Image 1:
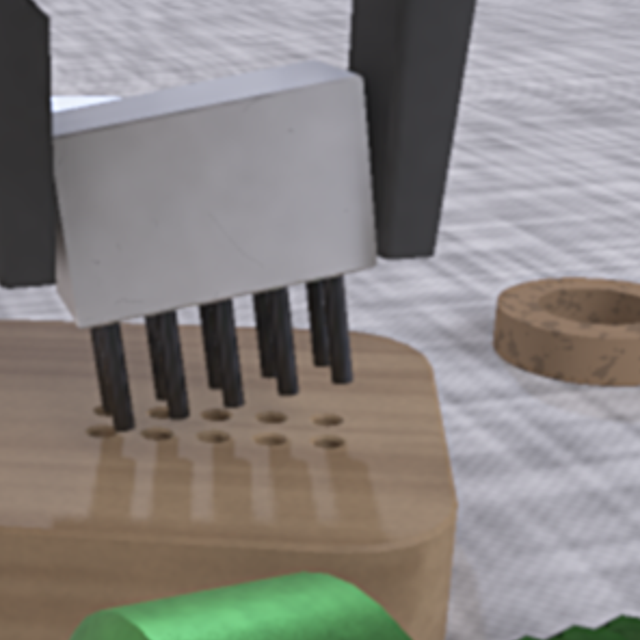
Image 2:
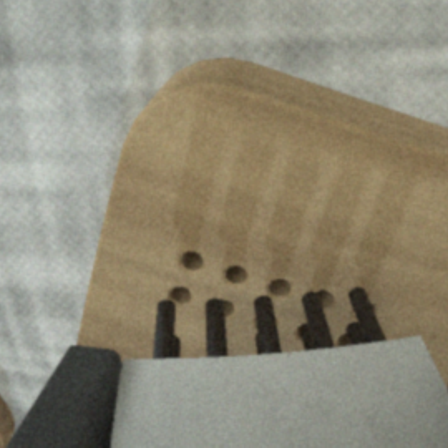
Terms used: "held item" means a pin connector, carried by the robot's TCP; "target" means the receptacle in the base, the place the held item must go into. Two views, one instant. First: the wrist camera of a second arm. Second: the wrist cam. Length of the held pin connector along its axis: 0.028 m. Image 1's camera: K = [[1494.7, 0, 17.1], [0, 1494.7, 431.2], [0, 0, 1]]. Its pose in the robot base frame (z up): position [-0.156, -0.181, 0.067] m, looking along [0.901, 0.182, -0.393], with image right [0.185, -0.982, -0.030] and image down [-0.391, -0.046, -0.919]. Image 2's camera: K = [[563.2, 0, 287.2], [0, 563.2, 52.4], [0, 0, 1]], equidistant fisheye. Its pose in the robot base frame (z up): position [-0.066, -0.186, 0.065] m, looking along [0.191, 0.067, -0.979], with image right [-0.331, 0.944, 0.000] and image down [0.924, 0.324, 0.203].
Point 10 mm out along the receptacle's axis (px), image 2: [270, 365]
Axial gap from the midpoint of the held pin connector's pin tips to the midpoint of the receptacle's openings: 3 mm
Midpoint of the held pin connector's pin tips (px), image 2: [263, 320]
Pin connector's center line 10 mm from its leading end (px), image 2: [274, 385]
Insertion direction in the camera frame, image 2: [0.00, -0.20, 0.98]
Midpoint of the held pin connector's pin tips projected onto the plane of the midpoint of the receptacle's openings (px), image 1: [225, 426]

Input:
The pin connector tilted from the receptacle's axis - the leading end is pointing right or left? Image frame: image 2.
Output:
Left

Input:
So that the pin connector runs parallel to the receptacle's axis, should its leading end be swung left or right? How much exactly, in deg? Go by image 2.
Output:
8° right
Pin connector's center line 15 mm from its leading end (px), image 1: [206, 237]
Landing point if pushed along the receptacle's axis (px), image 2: [264, 303]

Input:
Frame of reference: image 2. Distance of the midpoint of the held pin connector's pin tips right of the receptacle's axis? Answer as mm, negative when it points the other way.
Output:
-1

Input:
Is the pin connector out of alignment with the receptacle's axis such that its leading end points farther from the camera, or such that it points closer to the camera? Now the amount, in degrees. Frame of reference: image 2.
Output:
2° closer

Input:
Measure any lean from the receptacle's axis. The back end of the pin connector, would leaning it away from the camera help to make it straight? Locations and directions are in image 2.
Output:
No
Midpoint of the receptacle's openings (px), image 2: [272, 305]
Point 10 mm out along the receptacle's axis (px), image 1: [217, 323]
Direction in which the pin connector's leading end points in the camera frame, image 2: [-0.13, -0.23, 0.96]

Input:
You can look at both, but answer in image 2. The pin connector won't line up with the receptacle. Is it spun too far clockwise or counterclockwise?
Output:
It's spun 19° too far counterclockwise.
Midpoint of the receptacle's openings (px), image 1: [214, 425]
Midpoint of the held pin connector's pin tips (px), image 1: [226, 395]
